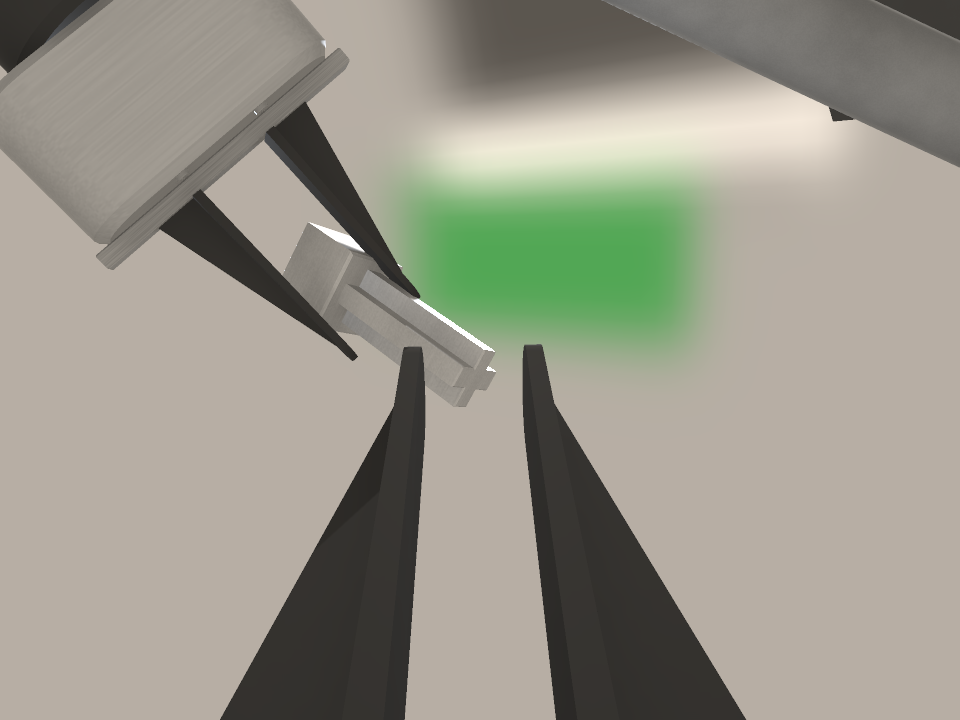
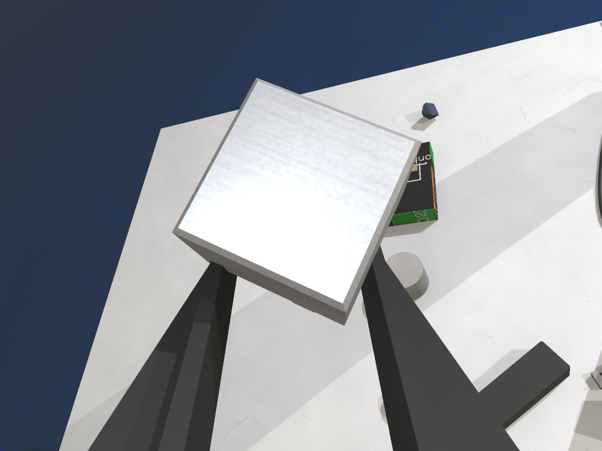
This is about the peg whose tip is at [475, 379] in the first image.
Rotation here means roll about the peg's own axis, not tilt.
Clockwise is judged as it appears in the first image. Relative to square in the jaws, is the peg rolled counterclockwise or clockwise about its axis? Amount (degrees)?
26 degrees counterclockwise
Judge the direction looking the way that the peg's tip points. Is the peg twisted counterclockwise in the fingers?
no
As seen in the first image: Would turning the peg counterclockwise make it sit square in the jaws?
no
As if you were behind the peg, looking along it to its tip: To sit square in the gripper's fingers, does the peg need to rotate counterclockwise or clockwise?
counterclockwise
